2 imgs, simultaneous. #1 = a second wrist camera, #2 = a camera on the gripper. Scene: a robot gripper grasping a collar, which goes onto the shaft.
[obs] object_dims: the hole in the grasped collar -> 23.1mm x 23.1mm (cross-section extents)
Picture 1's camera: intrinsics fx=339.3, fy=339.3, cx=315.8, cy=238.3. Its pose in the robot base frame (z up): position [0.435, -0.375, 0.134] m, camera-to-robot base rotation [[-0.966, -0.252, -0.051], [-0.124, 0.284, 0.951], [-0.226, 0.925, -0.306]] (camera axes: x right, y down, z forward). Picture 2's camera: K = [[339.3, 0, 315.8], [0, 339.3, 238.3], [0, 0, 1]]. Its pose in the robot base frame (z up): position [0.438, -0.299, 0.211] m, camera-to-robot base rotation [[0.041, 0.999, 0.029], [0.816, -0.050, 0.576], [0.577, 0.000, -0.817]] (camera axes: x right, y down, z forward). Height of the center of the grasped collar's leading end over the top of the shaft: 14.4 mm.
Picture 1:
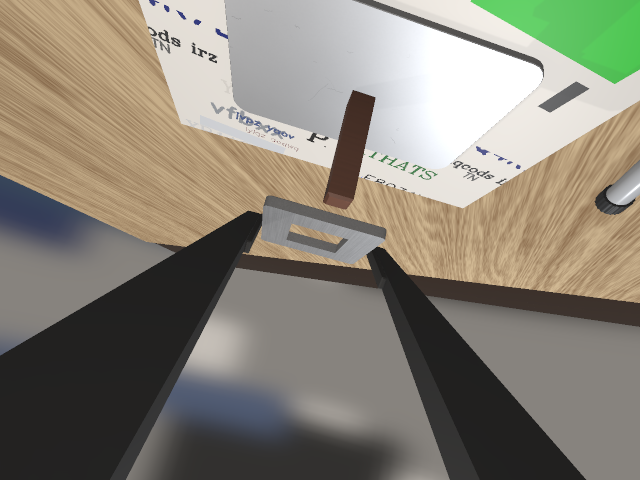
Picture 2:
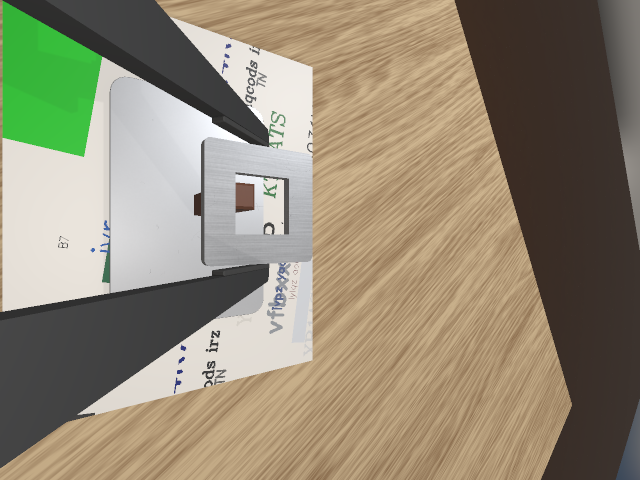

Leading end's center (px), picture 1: [317, 230]
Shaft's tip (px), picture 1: [337, 203]
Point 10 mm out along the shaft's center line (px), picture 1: [332, 223]
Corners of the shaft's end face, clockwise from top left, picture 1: [329, 196], [349, 202], [344, 209], [325, 204]
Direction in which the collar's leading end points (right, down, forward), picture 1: [0.22, -0.92, 0.31]
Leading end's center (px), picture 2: [258, 205]
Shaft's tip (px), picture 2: [243, 195]
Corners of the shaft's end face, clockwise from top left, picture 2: [233, 184], [253, 186], [253, 206], [233, 205]
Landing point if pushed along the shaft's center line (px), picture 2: [244, 208]
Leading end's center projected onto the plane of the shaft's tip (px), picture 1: [325, 200]
